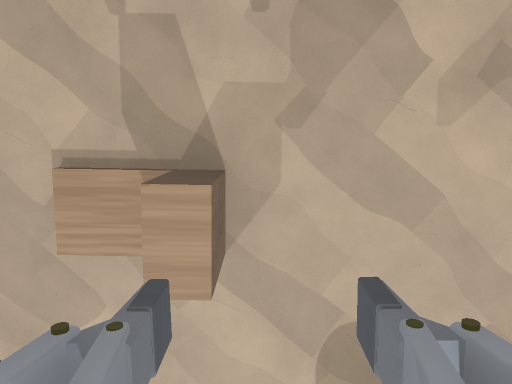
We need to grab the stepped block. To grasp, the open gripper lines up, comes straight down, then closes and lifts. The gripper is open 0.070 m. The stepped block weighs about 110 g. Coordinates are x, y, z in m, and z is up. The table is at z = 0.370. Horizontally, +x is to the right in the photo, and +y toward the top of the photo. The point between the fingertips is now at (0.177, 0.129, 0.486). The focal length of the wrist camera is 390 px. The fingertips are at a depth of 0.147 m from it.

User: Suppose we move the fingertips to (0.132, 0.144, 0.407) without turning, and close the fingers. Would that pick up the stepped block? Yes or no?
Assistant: Yes

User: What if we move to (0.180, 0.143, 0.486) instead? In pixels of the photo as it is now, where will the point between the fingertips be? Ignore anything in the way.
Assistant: (271, 272)

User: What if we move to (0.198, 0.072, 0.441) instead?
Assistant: (304, 375)

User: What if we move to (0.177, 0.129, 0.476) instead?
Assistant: (263, 297)

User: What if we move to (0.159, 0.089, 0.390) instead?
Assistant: (234, 300)

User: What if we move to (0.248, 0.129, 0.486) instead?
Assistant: (454, 309)

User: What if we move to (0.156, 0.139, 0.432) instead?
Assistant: (221, 241)

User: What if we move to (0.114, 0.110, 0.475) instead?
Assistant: (111, 338)

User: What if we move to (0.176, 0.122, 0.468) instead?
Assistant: (262, 305)
